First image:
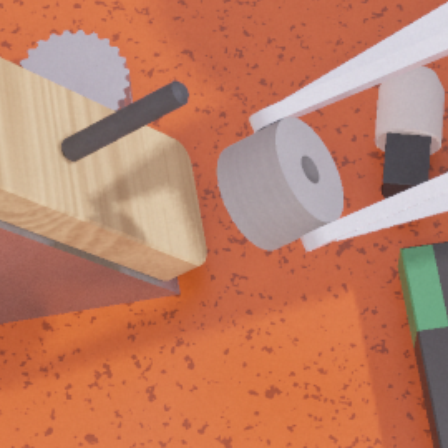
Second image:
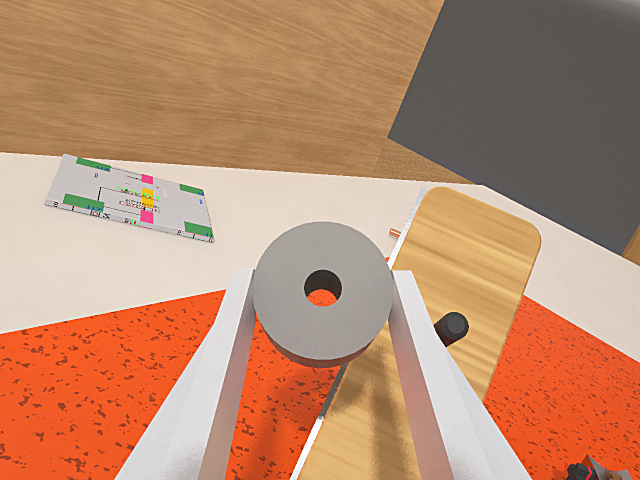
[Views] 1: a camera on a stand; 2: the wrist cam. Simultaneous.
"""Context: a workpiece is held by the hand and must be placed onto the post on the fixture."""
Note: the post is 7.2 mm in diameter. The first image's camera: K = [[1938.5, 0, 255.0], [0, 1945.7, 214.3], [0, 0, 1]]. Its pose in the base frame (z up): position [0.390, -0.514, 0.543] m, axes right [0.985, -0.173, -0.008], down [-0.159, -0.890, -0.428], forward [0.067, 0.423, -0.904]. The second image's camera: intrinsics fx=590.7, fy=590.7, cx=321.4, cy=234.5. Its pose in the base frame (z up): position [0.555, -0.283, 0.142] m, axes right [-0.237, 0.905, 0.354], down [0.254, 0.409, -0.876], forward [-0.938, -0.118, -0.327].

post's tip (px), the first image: (184, 90)
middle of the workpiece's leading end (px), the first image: (251, 198)
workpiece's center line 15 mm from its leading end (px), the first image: (296, 176)
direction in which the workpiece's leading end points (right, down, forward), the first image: [-0.79, 0.38, 0.47]
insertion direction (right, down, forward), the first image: [-0.80, 0.38, 0.47]
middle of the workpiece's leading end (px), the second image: (321, 305)
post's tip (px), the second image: (456, 324)
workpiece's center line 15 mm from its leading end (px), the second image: (322, 292)
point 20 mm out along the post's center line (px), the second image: (476, 310)
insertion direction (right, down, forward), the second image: [-0.01, 0.30, 0.95]
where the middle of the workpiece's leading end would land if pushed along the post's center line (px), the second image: (320, 311)
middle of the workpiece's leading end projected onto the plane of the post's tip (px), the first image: (229, 209)
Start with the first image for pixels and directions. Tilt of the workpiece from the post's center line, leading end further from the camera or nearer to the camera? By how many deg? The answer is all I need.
0°
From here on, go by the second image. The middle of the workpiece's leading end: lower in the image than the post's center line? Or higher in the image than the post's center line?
higher
